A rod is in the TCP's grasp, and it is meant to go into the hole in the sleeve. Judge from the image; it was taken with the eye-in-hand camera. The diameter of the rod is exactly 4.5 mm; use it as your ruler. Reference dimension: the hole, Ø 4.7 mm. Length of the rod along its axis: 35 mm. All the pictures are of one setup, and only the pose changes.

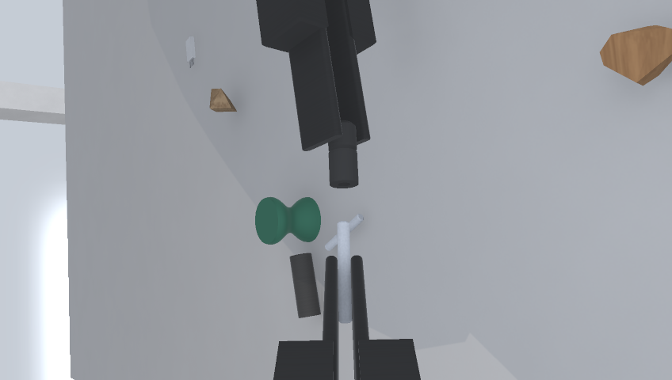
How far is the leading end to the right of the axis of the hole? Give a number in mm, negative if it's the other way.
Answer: -0.9
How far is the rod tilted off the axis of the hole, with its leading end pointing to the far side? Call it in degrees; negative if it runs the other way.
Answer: 2
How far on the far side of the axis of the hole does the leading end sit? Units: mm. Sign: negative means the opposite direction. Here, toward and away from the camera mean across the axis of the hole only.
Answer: -2.9
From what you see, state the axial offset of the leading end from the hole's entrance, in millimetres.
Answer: 14.8 mm

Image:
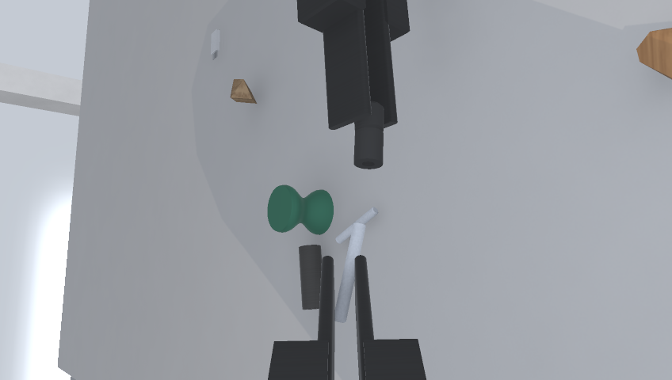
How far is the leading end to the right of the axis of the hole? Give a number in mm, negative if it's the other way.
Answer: -2.2
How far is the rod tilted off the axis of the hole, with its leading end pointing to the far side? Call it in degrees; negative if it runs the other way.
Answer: 0
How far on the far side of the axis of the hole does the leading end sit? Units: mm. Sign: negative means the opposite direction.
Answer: 0.1
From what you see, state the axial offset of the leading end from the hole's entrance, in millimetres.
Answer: 22.6 mm
